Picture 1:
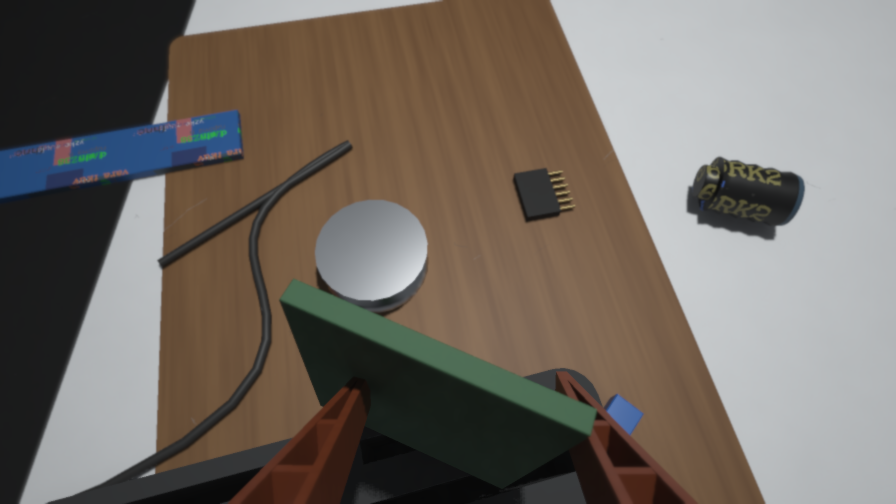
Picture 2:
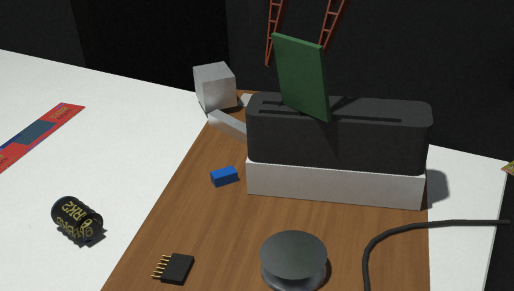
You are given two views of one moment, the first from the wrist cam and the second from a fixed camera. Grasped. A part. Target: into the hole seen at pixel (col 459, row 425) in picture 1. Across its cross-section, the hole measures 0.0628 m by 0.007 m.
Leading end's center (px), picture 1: [412, 438]
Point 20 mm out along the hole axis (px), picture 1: [461, 416]
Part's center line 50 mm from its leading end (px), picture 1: [424, 393]
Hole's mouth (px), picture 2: [290, 113]
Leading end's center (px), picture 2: [306, 111]
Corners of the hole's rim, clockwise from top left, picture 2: [260, 109], [323, 113], [322, 117], [258, 112]
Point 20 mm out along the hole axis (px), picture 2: [290, 95]
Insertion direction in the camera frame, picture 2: [0.04, 0.82, 0.56]
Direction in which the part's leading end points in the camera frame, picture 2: [0.17, 0.79, 0.59]
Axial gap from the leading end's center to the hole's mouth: 2.3 mm
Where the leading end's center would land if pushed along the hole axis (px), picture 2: [306, 113]
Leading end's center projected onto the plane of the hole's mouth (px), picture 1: [413, 439]
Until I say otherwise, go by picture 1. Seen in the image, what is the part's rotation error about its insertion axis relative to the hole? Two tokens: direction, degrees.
clockwise 37
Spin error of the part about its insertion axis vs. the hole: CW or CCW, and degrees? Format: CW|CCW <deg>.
CW 37
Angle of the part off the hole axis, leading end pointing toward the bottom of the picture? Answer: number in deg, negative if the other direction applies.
6
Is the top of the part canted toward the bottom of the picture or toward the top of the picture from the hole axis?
Up
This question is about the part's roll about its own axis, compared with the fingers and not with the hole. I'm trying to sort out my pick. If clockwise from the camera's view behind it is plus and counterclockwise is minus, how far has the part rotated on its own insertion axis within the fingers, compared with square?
22°
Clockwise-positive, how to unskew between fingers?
-22°
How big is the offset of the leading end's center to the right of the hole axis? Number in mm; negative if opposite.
-14.6
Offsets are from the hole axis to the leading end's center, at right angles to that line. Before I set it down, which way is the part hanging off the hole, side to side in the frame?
Left
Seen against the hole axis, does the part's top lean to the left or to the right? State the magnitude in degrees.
Right, 6 degrees
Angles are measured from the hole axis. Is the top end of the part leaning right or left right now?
Right
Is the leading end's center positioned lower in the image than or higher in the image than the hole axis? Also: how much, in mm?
Lower, 4.1 mm
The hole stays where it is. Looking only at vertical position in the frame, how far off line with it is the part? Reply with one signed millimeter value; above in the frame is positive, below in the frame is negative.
-4.1 mm
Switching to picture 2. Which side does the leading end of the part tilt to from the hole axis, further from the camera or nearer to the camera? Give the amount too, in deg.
Further, 3 degrees
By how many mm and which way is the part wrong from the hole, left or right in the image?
15.1 mm right
